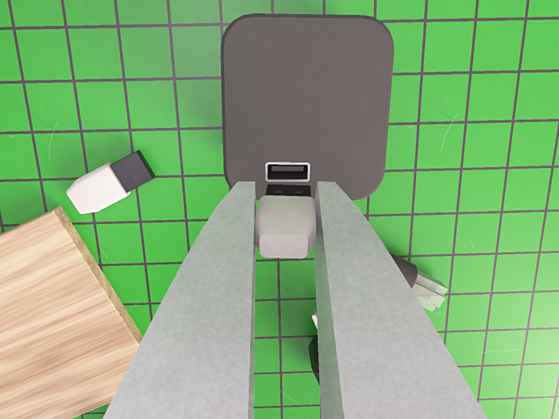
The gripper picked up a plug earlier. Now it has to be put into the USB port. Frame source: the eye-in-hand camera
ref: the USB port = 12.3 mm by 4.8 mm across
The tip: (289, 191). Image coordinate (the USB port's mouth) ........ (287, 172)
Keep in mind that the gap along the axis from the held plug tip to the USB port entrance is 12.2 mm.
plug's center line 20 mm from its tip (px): (285, 222)
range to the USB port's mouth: 14.0 cm
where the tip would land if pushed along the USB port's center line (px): (287, 181)
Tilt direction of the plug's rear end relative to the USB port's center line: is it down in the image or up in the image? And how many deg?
7° down
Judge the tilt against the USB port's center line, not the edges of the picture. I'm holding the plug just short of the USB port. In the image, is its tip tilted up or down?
Up
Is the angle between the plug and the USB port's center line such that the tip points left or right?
right
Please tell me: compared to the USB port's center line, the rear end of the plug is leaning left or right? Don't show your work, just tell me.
left
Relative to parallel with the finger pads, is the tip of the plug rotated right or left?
right
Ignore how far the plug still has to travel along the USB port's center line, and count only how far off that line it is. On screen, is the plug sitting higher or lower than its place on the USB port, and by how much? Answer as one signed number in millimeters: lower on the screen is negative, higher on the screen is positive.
-3.0 mm
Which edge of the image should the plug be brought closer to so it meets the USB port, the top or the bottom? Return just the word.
top
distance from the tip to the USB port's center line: 3.0 mm
